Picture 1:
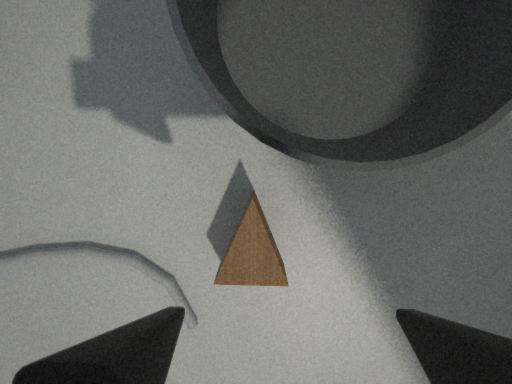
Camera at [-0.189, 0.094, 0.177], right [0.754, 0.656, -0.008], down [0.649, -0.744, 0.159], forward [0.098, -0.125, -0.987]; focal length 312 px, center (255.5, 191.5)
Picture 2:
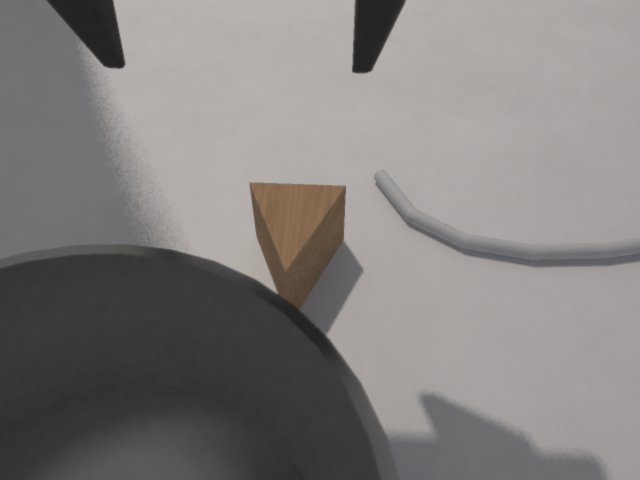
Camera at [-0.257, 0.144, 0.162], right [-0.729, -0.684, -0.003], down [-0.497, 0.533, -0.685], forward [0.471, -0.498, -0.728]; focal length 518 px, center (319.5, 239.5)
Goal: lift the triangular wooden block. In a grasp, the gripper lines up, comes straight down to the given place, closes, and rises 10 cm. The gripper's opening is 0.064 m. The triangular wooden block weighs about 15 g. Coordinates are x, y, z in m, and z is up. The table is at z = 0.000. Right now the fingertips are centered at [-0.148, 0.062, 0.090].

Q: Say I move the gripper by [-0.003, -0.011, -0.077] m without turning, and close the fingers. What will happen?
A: It's held firmly, and lifts cleanly.
